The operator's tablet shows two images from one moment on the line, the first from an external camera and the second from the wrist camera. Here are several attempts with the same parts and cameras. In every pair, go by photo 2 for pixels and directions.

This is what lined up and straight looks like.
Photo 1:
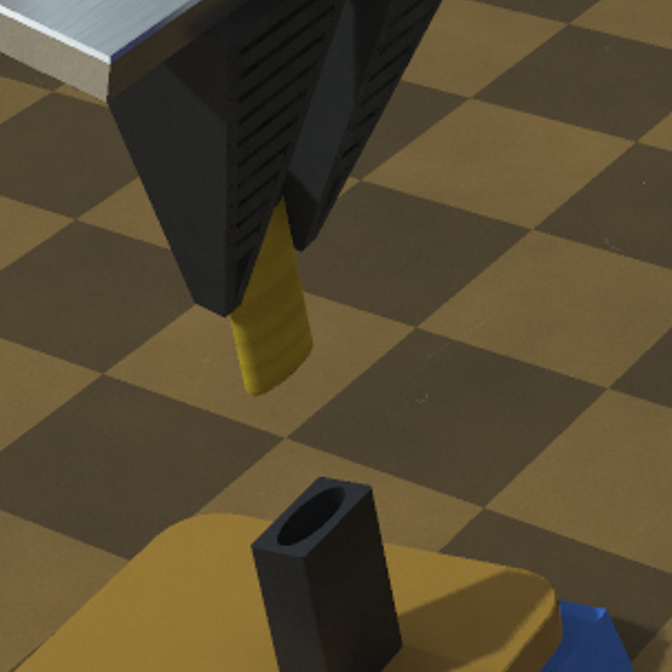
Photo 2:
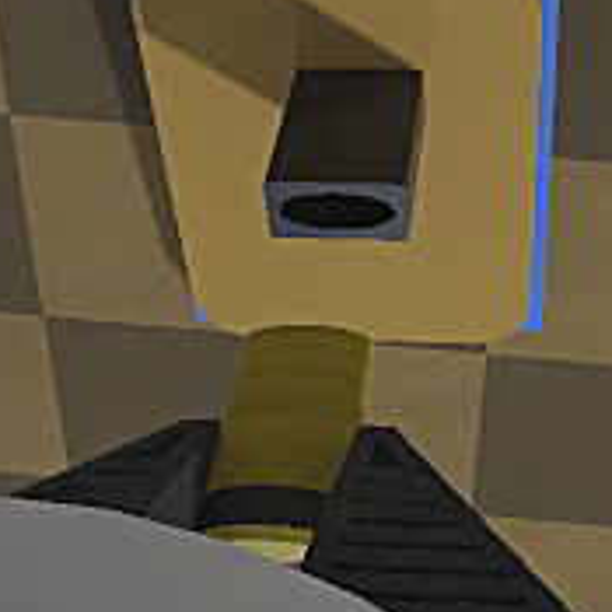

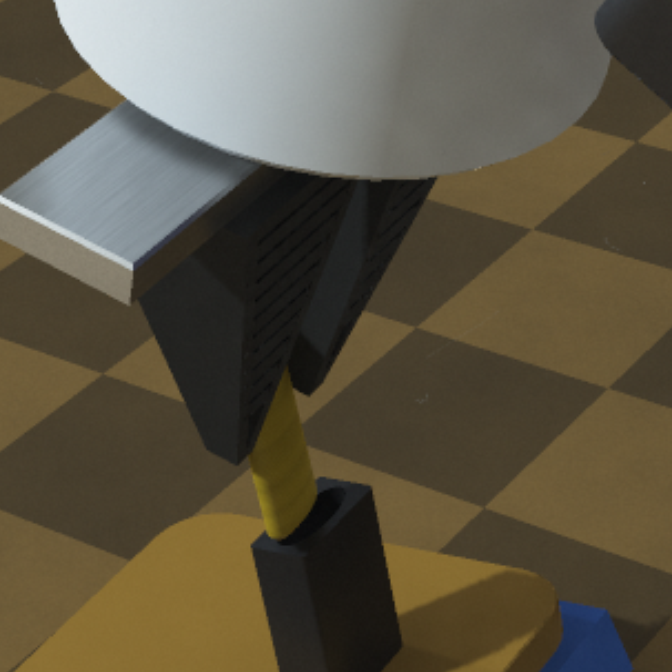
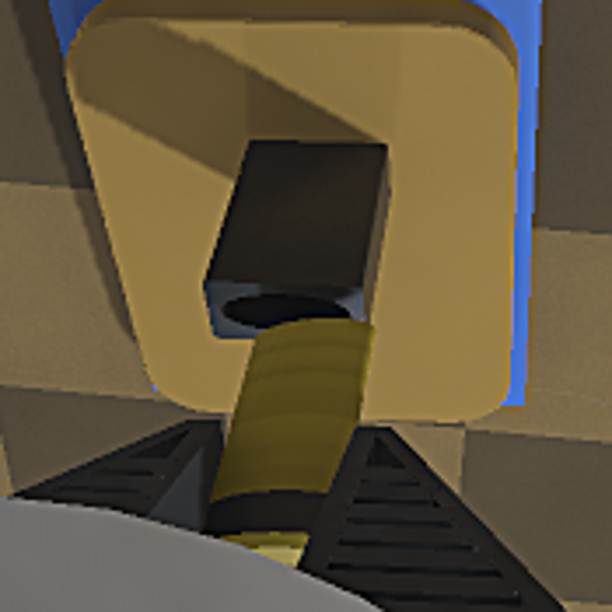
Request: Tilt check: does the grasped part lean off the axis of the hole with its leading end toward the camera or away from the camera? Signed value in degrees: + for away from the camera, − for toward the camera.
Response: -4

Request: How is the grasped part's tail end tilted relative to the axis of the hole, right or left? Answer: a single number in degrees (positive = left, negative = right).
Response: 1

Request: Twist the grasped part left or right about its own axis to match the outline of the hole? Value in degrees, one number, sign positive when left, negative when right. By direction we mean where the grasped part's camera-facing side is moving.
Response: -15

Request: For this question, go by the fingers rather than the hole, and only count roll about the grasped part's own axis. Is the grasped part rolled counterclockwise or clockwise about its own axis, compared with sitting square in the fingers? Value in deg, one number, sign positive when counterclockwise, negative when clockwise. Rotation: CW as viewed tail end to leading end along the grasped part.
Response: 15
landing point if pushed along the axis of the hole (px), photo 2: (319, 314)
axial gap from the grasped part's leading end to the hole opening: 2.6 mm

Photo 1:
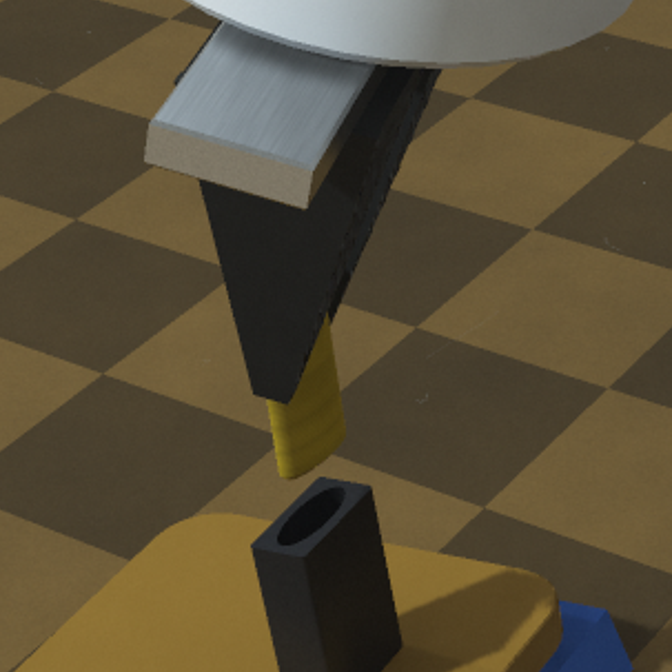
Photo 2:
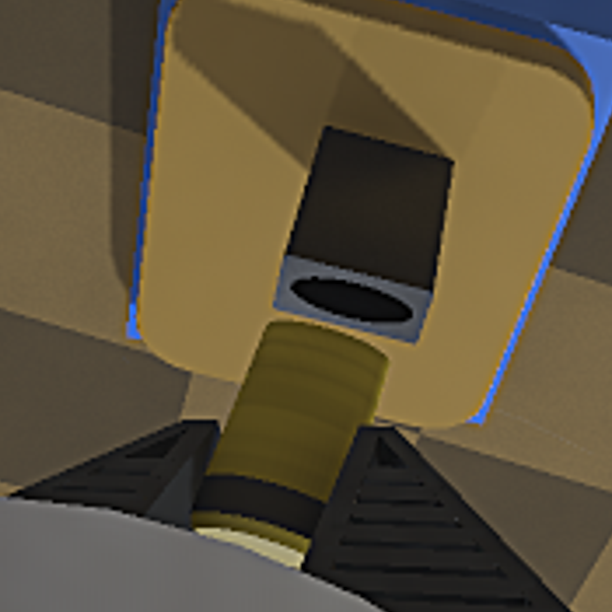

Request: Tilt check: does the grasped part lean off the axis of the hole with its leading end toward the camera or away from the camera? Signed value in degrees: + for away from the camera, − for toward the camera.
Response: 0

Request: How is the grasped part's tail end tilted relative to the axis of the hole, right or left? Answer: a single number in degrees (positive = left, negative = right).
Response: 4

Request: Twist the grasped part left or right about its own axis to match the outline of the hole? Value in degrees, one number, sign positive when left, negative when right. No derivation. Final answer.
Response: 1

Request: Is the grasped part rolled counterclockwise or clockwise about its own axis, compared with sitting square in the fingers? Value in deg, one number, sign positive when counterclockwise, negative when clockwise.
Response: -16
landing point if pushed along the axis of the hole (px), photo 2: (342, 290)
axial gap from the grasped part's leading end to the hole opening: 9.1 mm

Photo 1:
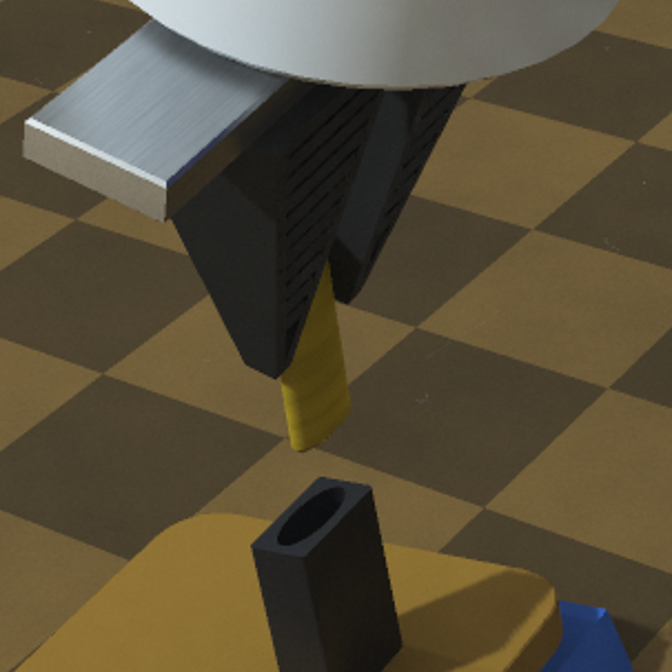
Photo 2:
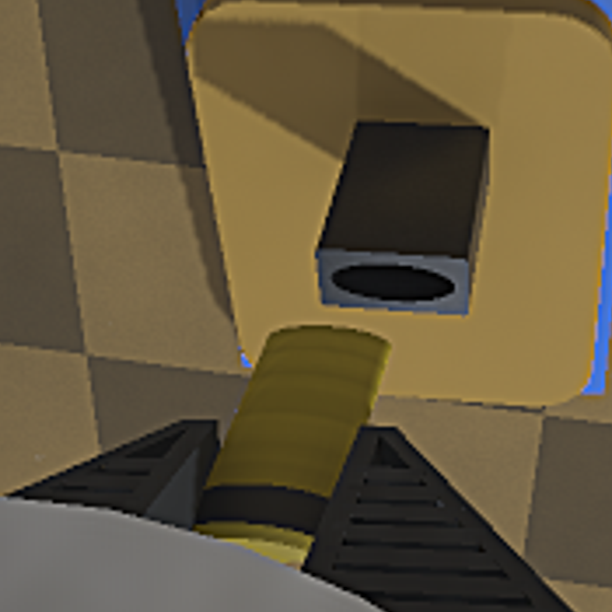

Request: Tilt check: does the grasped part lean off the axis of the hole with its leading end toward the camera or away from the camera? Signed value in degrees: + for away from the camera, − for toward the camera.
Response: -1

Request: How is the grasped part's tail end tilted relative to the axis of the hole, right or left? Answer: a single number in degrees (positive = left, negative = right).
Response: 4

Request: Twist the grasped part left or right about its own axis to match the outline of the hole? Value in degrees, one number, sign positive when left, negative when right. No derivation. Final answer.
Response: -5

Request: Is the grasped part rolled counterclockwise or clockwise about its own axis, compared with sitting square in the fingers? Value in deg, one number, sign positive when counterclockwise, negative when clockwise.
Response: 5
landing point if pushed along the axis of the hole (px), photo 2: (348, 275)
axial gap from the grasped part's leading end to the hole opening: 11.3 mm
